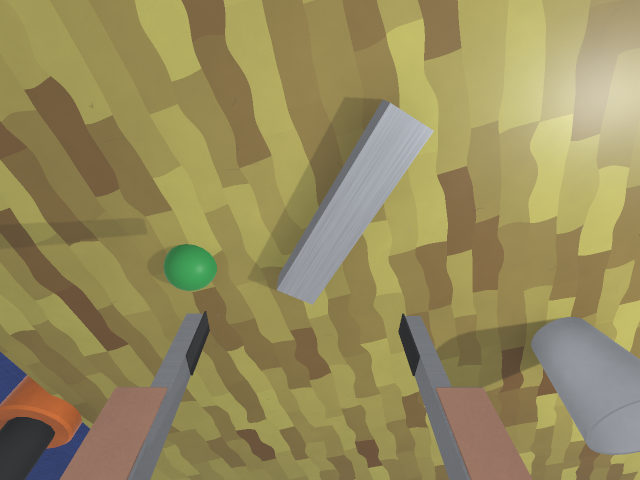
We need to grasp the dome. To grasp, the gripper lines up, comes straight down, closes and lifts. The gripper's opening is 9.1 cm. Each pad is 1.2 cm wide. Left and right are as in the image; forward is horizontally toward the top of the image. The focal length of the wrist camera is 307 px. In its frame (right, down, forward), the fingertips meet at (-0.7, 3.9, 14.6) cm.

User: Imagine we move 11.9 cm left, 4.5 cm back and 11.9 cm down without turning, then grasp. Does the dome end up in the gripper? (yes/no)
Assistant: no
